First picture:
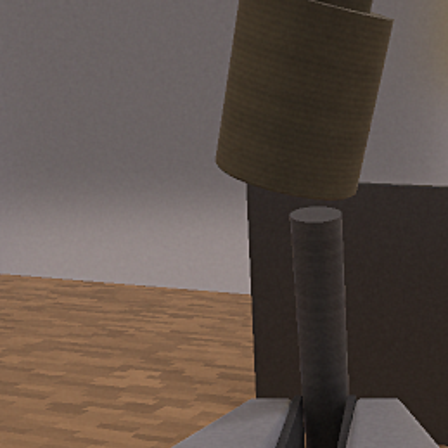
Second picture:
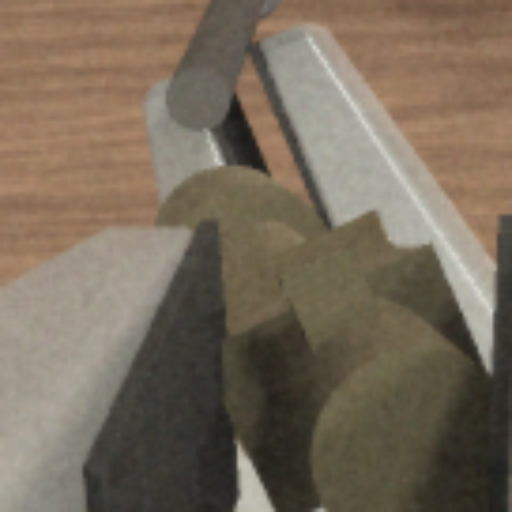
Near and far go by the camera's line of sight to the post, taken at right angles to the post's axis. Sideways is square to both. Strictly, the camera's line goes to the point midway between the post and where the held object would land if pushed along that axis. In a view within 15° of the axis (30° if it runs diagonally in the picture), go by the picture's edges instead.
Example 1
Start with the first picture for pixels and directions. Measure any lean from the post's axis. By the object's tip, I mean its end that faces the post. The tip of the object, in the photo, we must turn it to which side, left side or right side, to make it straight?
right
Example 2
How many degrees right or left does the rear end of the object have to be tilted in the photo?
14° left.
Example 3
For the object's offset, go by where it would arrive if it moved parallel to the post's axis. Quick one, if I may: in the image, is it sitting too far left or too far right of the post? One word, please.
left
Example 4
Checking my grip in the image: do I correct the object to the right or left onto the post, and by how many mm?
Right, 2.8 mm
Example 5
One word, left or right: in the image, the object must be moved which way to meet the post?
right
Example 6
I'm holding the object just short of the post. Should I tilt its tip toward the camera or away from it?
Away from the camera.
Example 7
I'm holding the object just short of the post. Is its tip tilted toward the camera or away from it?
Toward the camera.
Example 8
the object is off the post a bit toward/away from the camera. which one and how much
toward, 11.3 mm
